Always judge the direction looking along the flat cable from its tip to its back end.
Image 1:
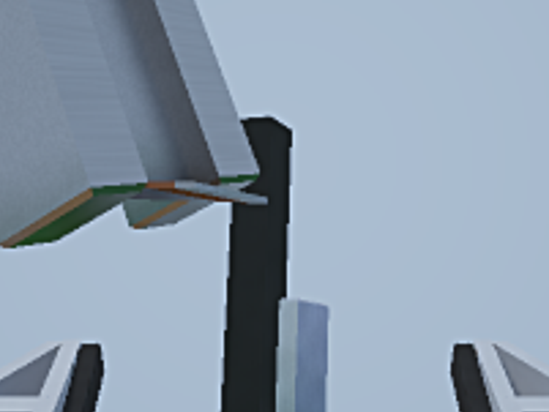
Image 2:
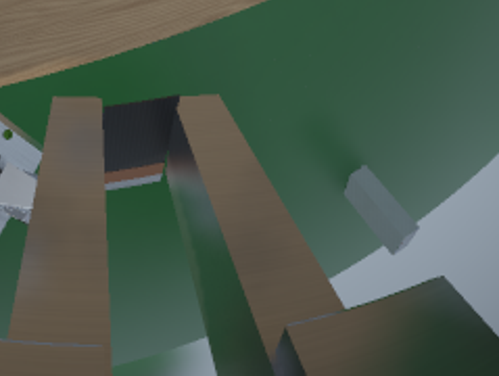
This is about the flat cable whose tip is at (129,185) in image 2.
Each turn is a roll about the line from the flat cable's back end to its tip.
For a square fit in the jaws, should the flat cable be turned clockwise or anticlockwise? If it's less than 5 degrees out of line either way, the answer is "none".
Anticlockwise
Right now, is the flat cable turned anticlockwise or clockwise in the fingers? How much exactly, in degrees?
11 degrees clockwise
